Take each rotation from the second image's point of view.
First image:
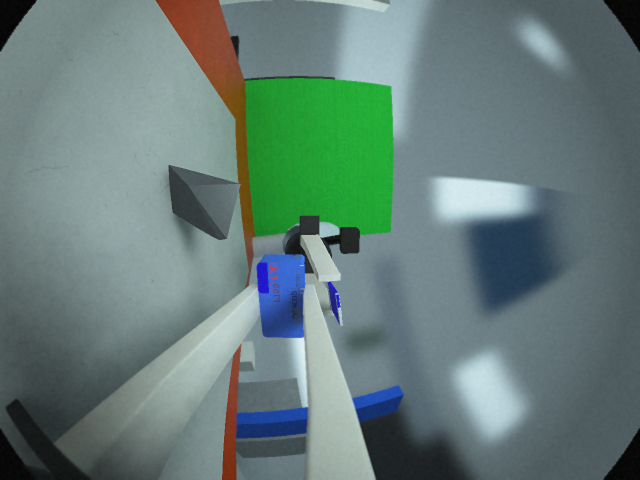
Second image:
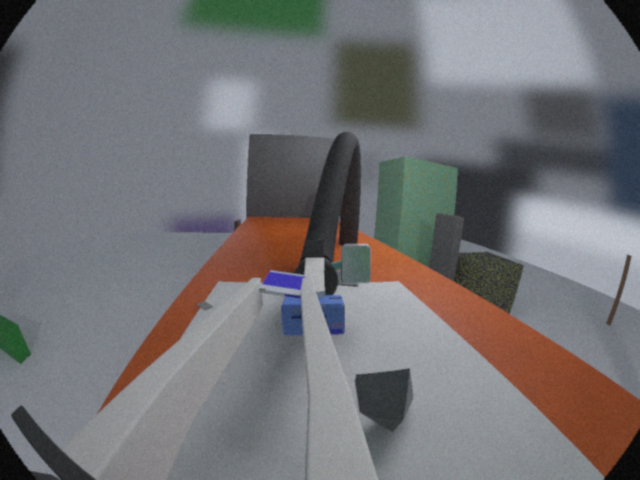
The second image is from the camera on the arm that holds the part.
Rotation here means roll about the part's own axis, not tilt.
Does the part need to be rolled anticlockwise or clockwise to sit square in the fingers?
anticlockwise
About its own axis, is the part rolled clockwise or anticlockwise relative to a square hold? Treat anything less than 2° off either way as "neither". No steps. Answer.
clockwise
